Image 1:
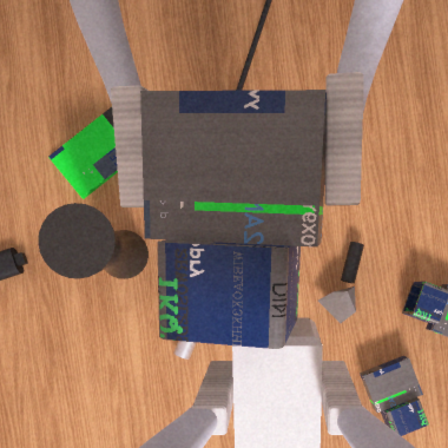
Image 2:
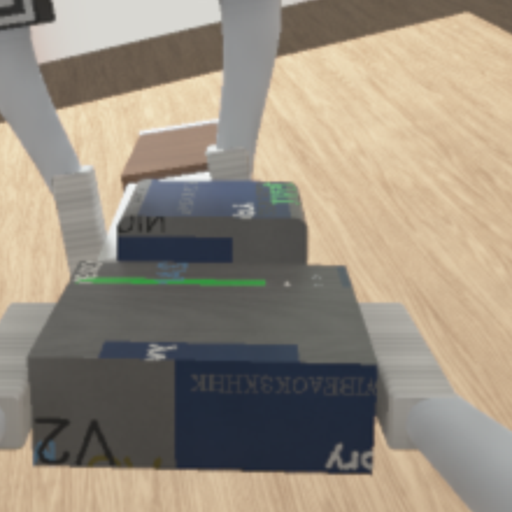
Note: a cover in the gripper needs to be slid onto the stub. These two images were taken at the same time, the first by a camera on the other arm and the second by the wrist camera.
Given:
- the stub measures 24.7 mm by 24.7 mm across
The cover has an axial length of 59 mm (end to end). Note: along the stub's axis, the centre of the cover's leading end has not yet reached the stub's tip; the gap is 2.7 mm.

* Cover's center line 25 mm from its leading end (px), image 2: (211, 309)
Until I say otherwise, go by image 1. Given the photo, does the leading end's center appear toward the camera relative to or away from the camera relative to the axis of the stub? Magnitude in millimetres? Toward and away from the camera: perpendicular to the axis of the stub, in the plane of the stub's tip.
10.0 mm toward
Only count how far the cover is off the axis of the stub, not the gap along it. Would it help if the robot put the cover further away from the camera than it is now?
Yes
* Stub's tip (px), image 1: (277, 326)
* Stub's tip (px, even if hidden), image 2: (167, 311)
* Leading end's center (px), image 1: (235, 327)
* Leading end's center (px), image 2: (216, 258)
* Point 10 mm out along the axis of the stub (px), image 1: (277, 294)
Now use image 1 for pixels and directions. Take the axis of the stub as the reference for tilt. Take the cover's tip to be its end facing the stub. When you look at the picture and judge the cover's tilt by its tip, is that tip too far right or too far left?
The tip is too far left.
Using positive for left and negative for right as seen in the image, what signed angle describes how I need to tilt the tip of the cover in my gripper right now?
-2°
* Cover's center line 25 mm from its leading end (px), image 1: (236, 236)
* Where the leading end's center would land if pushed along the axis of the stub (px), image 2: (216, 253)
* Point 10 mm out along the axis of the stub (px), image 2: (164, 332)
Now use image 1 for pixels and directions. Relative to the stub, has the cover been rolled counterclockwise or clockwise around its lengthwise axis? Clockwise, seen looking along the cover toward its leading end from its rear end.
Clockwise
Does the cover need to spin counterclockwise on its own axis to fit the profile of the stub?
Yes
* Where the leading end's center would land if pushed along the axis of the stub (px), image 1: (235, 336)
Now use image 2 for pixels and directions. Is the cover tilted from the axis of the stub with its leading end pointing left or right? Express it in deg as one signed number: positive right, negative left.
+2
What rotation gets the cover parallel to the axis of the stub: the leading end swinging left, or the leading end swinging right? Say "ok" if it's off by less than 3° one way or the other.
ok
